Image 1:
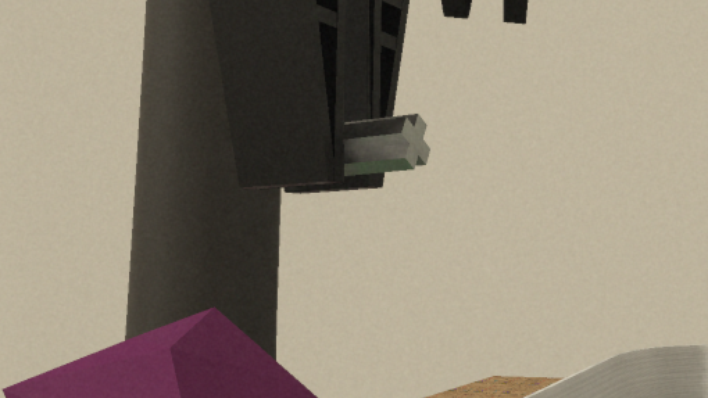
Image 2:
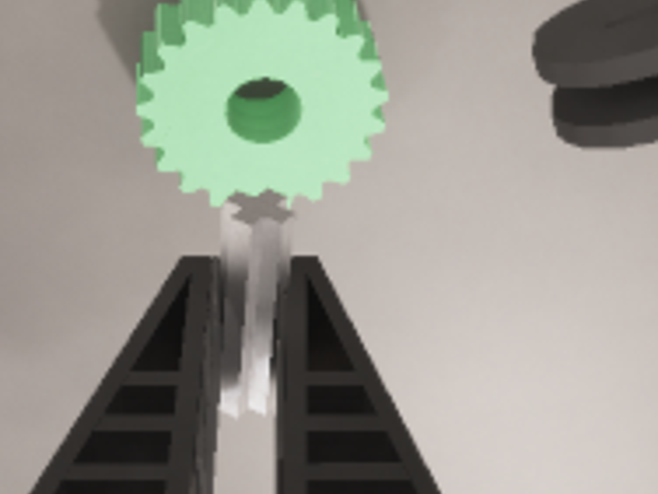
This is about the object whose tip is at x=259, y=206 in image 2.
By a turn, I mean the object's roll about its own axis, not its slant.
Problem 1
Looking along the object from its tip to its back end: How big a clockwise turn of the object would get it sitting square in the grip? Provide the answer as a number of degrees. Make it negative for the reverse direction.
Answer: -31
